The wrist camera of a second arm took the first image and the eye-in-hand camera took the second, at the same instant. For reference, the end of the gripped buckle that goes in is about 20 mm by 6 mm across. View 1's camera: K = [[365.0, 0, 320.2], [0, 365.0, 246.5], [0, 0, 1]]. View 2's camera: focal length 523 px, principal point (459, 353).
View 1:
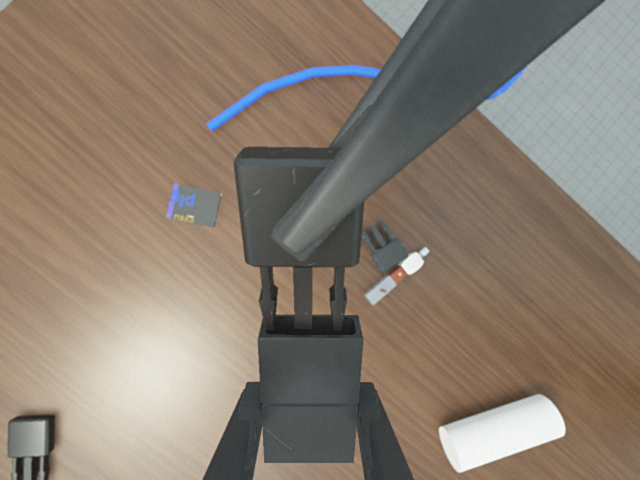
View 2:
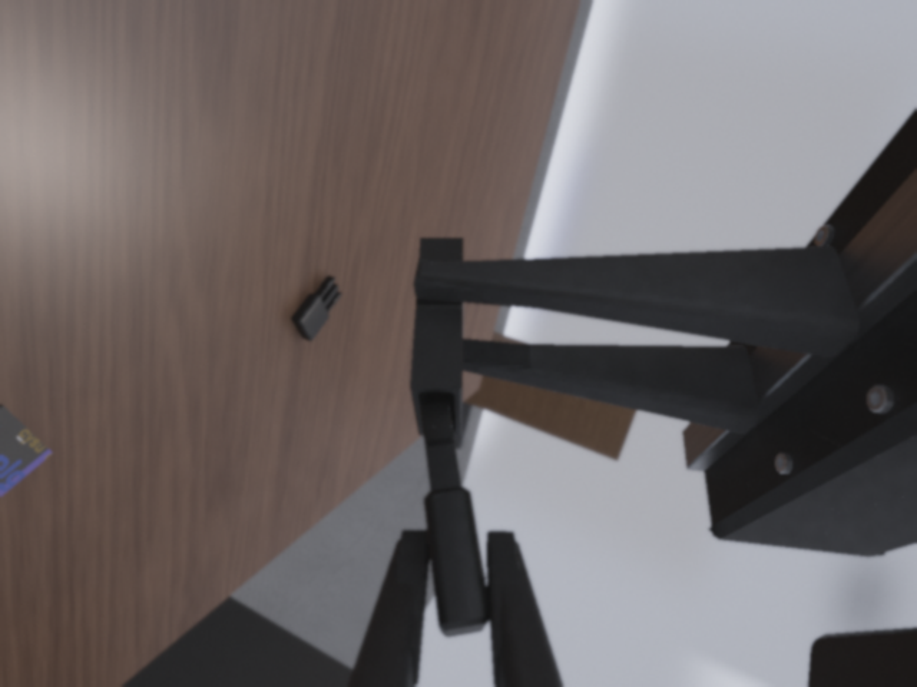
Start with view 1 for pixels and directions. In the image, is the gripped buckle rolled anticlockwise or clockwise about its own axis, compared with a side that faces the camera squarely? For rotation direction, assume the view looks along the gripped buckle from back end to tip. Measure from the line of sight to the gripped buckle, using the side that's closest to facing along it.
clockwise
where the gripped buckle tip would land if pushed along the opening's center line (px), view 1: (303, 323)
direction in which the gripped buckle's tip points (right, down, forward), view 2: [-0.15, -0.85, 0.51]
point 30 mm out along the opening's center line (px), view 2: (432, 560)
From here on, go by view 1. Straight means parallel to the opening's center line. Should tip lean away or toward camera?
toward
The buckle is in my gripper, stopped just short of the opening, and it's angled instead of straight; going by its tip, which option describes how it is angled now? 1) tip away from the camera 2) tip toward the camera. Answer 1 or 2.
1
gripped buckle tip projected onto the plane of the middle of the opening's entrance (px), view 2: (435, 417)
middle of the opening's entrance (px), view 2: (438, 414)
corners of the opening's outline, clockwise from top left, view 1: (268, 316), (353, 317), (356, 335), (264, 334)
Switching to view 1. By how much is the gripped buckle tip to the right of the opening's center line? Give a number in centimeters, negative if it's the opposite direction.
-0.17
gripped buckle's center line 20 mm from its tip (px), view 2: (448, 511)
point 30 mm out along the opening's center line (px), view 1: (312, 205)
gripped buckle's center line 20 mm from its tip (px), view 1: (302, 252)
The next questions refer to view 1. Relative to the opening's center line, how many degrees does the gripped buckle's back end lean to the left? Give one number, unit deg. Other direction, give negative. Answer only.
+1
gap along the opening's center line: 0.07 cm
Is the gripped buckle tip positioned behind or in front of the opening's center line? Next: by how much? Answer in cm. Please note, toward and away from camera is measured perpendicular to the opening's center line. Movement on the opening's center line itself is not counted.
behind, 0.07 cm
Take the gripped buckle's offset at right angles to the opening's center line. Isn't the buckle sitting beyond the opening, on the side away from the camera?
Yes
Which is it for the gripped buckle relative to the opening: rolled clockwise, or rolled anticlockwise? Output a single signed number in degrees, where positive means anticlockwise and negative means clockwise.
-1
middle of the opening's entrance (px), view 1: (310, 325)
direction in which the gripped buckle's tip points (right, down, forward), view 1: [-0.01, 0.85, 0.53]
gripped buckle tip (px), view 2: (435, 420)
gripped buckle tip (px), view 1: (303, 321)
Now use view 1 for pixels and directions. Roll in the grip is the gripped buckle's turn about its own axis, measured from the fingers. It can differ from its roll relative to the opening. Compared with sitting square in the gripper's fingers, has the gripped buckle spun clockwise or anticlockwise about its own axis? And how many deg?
0 deg
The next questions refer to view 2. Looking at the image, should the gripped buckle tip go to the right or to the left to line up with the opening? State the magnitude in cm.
right, 0.05 cm
